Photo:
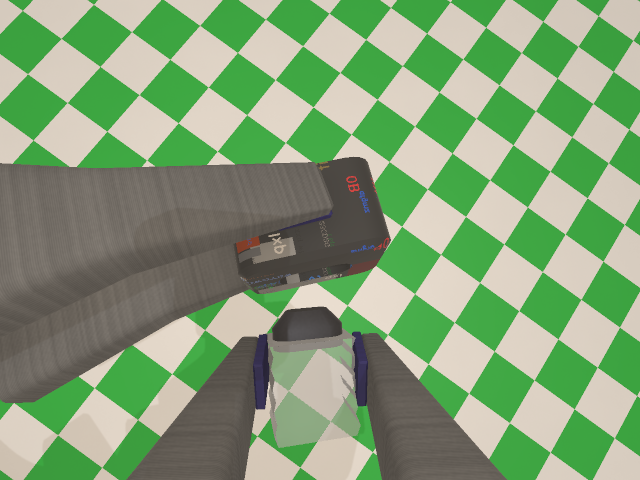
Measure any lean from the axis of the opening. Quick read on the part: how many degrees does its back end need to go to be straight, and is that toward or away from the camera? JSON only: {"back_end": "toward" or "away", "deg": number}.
{"back_end": "toward", "deg": 17}
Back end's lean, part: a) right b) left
b
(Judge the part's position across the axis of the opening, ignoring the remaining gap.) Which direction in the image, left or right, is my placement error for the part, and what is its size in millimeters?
Left, 5.1 mm
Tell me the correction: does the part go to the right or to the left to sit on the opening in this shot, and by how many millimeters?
To the right, 5.1 millimeters
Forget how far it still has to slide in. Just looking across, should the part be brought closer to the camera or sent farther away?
farther away
